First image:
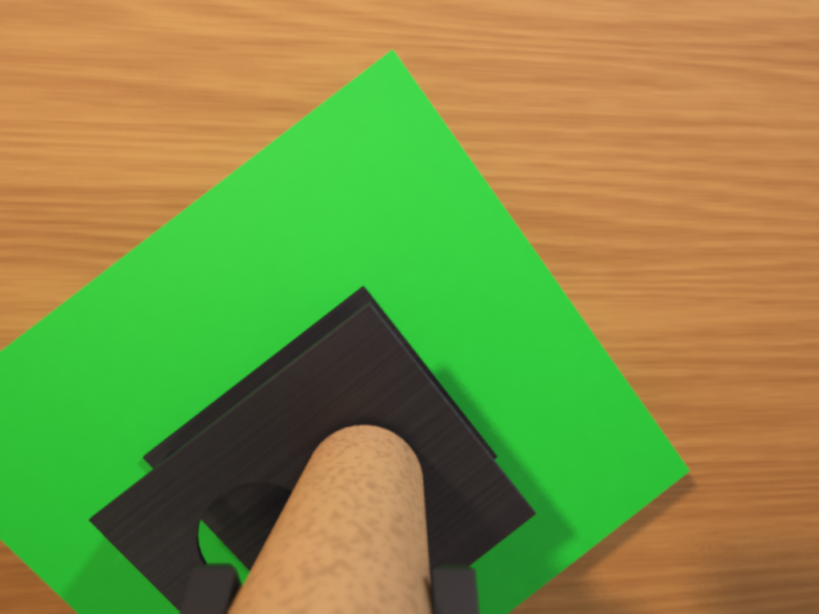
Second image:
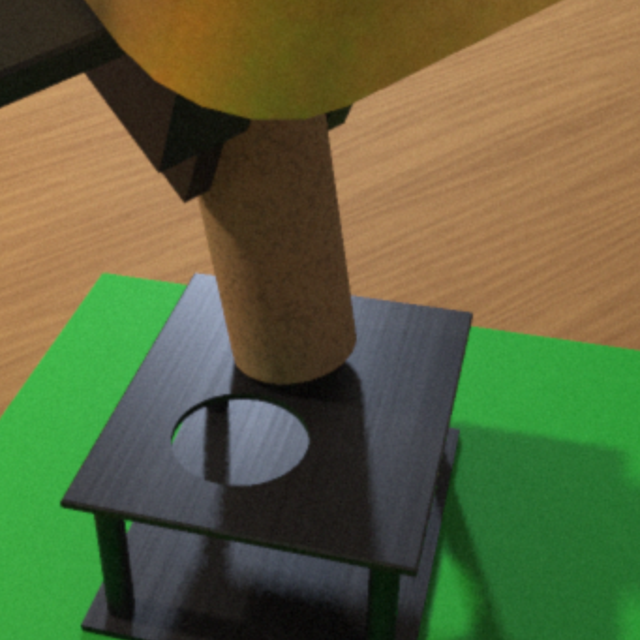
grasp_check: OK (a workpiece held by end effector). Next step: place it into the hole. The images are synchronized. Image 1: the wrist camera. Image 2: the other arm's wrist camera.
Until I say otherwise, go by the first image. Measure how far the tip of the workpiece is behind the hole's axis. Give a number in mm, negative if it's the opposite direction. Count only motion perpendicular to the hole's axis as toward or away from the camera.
-14
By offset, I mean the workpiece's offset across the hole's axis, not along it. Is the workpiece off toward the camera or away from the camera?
toward the camera
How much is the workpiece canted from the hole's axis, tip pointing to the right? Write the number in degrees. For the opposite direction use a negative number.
7
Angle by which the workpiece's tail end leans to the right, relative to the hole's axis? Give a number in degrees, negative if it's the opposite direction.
-7
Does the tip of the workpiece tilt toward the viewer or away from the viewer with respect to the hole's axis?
away
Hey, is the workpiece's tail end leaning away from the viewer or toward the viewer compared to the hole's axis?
toward
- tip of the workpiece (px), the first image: (363, 483)
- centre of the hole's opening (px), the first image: (257, 538)
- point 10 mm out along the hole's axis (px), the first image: (249, 567)
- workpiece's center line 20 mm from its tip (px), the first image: (354, 529)
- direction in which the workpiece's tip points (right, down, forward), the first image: [0.00, -0.06, 1.00]
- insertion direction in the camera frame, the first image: [-0.12, -0.14, 0.98]
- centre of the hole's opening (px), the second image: (240, 436)
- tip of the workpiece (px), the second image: (294, 343)
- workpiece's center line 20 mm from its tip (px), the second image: (277, 252)
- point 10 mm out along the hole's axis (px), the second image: (238, 391)
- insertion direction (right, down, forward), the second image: [0.02, 0.81, 0.59]
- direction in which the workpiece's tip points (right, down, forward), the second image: [0.16, 0.80, 0.58]
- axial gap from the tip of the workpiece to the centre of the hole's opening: 3 mm
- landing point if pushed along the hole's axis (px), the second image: (294, 356)
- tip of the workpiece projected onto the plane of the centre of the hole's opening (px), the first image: (363, 476)
